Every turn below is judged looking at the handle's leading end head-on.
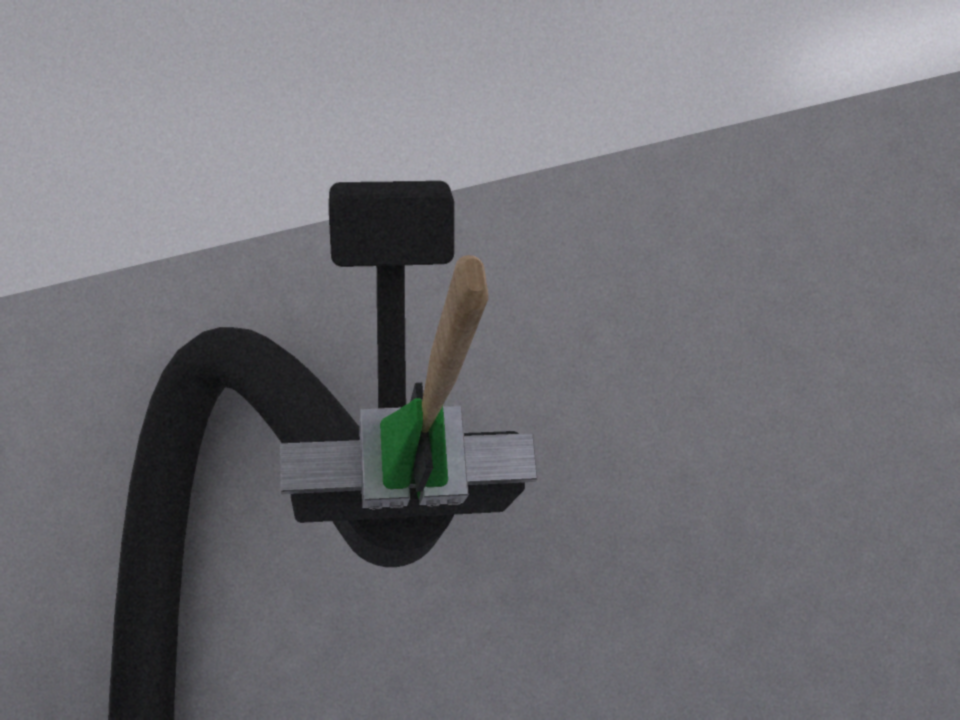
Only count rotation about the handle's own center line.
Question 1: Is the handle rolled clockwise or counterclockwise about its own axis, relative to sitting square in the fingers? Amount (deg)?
Counterclockwise, 3.6 degrees
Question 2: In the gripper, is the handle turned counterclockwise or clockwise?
Counterclockwise
